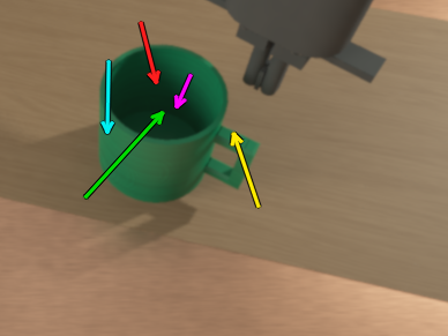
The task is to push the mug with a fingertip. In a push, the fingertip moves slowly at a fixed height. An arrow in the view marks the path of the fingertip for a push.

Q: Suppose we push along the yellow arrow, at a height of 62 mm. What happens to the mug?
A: It slides, and turns counterclockwise by about 20° (seen from above).
